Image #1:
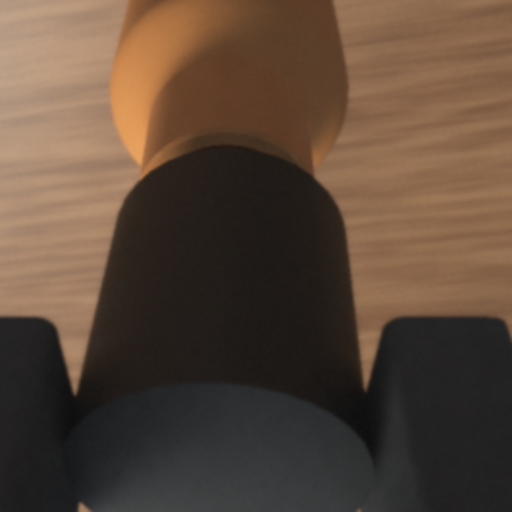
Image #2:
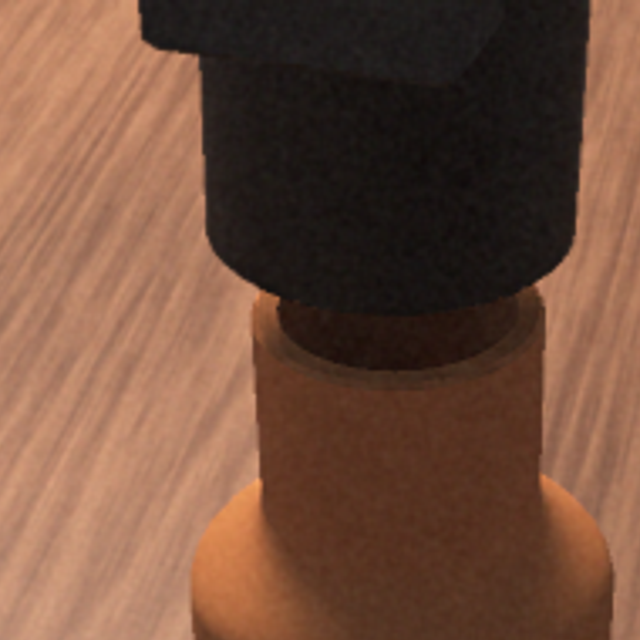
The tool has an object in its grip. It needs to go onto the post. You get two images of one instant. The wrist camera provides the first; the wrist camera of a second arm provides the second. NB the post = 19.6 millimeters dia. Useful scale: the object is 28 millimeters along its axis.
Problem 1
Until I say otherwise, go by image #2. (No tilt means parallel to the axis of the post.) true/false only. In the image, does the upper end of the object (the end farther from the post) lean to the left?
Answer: false

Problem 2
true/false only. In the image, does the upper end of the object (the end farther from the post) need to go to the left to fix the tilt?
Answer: true
